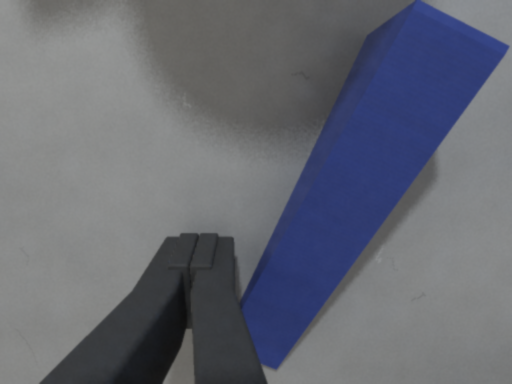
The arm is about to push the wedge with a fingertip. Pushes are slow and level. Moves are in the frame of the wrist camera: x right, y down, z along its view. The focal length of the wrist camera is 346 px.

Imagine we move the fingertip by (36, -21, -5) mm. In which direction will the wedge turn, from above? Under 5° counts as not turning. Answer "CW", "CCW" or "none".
CCW
